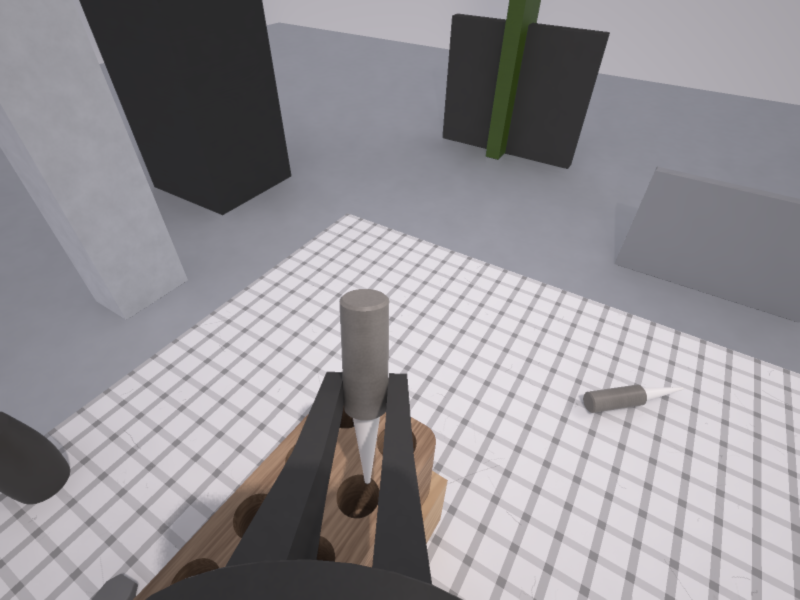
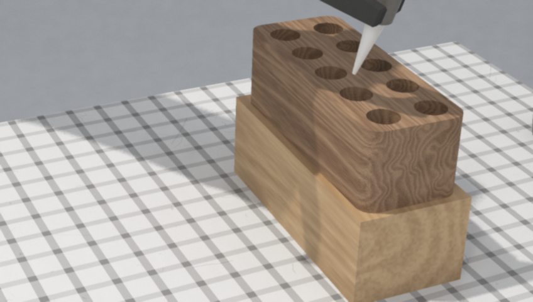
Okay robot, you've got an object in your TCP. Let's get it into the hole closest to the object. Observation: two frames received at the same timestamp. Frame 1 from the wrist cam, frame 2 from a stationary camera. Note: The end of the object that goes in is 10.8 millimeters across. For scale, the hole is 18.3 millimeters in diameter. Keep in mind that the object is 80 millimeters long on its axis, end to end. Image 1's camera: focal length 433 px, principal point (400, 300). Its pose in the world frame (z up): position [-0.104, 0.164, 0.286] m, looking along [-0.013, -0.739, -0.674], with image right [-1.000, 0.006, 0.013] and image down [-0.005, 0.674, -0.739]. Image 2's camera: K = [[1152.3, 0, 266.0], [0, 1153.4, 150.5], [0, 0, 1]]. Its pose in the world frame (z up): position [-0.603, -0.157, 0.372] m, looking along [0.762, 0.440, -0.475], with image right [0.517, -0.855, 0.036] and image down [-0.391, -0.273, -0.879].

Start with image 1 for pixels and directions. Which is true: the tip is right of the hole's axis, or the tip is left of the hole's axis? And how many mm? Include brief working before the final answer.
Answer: Tip at (367, 481), hole at (358, 495)
Gap along the axis ≈ 13.8 mm
Pushed straight in, it lands at (368, 496)
Its miss has a component of 10.5 px right
Scale that way ≈ 2.41 px/mm
Offset = 10.5 / 2.41 = 4.4 mm
Final answer: right, 4.4 mm

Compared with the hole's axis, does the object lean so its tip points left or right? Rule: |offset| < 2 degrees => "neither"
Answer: left

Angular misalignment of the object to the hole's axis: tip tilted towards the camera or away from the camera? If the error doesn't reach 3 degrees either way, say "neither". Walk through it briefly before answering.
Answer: If it were straight, the object would be seen about 25° from end-on
It's seen about 43° from end-on
Its back end leans 43 - 25 = 18° away from the camera, so its tip points towards the camera
Final answer: towards
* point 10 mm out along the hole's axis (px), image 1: (356, 485)
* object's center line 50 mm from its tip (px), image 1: (365, 376)
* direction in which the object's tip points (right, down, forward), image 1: [-0.02, 0.91, 0.42]
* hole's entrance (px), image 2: (356, 93)
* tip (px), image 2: (354, 73)
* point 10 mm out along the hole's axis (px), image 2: (357, 77)
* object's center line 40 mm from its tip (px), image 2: (380, 11)
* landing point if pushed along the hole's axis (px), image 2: (352, 96)

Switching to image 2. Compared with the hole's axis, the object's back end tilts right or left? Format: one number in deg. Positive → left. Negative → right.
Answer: -16

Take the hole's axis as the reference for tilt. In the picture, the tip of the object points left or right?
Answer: left
